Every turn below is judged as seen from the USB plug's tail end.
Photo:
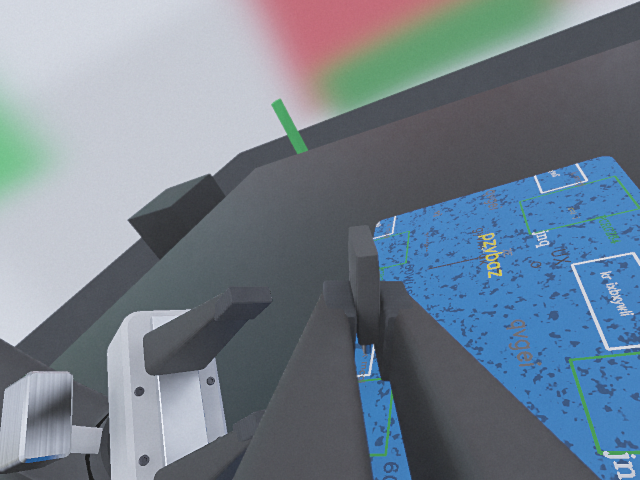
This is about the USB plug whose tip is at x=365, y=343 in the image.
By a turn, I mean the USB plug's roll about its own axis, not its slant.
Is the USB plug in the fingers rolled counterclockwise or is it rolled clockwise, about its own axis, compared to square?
counterclockwise
